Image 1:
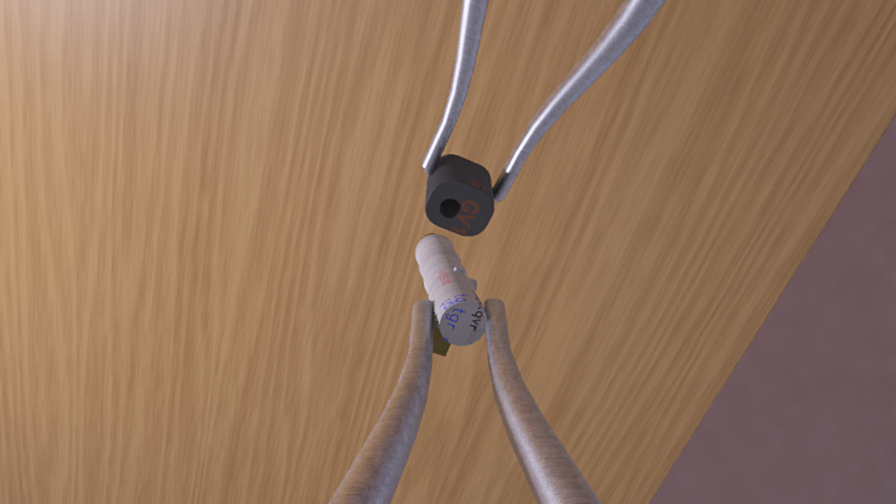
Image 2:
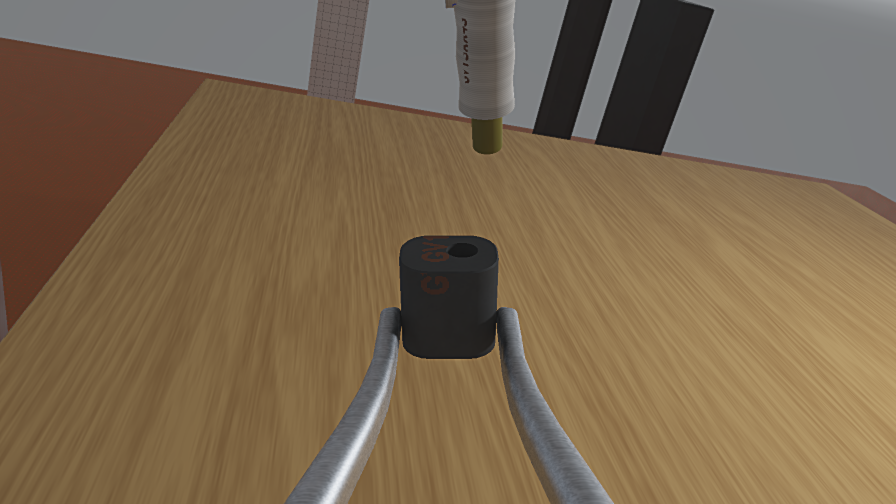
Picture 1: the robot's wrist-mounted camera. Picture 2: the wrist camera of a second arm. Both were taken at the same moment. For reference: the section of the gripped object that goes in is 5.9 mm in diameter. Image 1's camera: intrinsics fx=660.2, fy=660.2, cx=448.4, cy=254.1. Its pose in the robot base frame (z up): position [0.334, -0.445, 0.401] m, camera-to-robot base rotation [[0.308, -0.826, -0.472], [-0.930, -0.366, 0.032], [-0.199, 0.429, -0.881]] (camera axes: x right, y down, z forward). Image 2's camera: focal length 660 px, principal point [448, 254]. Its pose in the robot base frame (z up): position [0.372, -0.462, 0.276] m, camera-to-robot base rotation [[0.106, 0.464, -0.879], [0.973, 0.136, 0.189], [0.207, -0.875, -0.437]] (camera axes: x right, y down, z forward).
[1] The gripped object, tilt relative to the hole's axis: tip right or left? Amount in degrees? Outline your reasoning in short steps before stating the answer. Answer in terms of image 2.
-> Tip at [487, 146]
20 mm back along its center line: [485, 49]
If it were straight, that would be at [490, 41]
The difference has a component of 5.4 px left
At about 5.59 px/mm, that's 5.4 / 5.59 = 1.0 mm
Its back end leans asin(1.0 / 20) = 3° that way, so its tip points right
Final answer: Right, 3°
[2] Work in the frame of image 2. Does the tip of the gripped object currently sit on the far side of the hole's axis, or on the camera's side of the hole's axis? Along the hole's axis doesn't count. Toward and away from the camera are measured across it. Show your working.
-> Image 2: tip at [487, 146], hole at [462, 250]
Image 1: tip at [431, 242], hole at [450, 208]
Let g be the gap along the axis, d the offset away from image 2's camera, and s the offset to the right in image 2
s ≈ 4.7 mm
In image 2 it looks 20.3 mm out along the axis: 0.89 g + 0.46 d - 0.01 s = 20.3
In image 1 it looks 9.5 mm out along the axis: 0.43 g + 0.81 d - 0.4 s = 9.5
Solving: g = 21.5 mm, d = 2.6 mm
Final answer: Far side
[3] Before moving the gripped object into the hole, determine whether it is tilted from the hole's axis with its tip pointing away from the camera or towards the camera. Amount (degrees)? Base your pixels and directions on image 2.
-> Away, 13°
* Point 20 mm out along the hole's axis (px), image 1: [450, 239]
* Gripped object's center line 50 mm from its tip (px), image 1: [460, 316]
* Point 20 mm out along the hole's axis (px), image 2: [463, 158]
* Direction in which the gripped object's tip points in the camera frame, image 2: [0.06, 0.75, 0.66]
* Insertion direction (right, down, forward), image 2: [0.00, 0.88, 0.47]
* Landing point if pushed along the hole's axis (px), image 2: [484, 245]
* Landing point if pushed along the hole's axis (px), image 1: [432, 208]
